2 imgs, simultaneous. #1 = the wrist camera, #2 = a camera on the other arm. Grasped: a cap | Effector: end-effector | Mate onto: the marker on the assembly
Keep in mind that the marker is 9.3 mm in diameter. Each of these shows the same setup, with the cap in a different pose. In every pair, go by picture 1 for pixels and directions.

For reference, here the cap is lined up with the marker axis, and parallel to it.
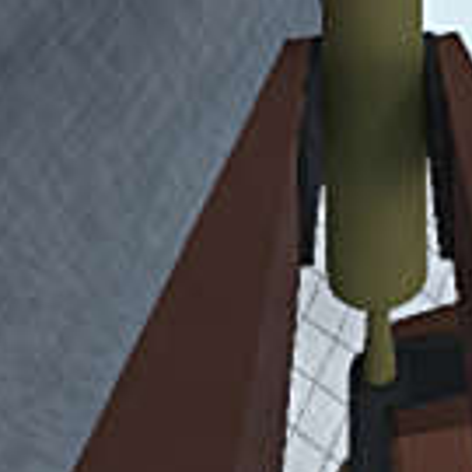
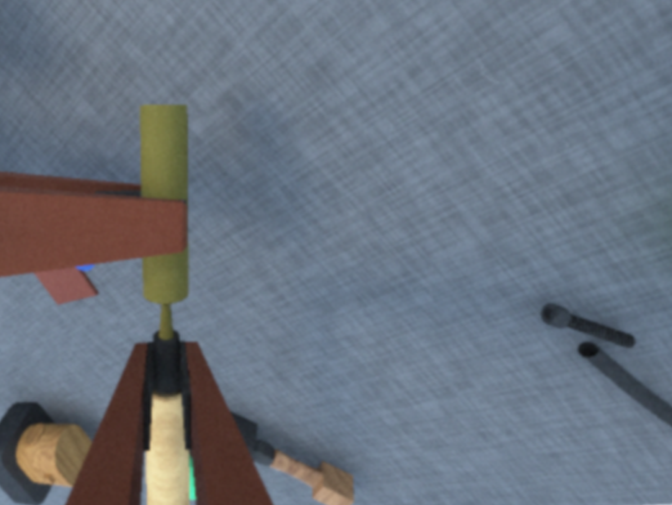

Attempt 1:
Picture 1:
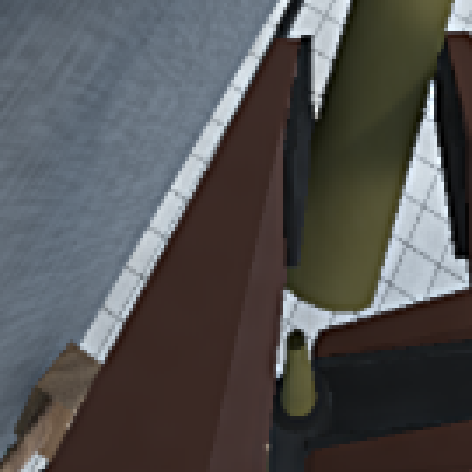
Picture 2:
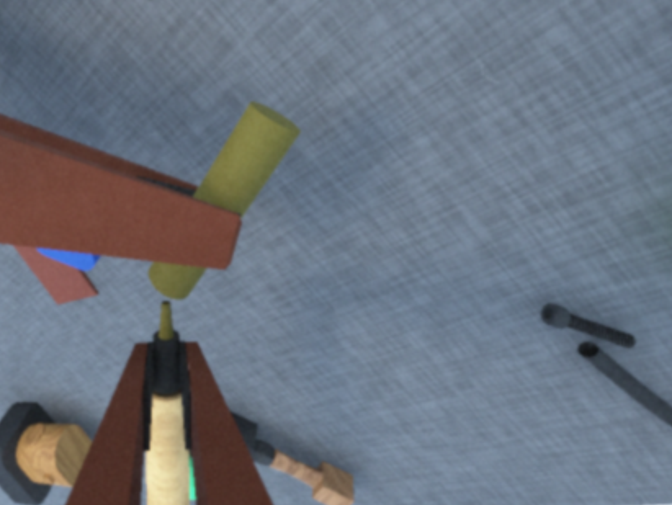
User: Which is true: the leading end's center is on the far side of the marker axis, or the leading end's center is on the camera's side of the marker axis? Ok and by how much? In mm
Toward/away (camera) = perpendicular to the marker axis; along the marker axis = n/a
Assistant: far side, 0.6 mm
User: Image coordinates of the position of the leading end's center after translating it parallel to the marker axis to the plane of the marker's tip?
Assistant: [325, 330]
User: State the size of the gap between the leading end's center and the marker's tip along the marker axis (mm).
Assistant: 8.5 mm
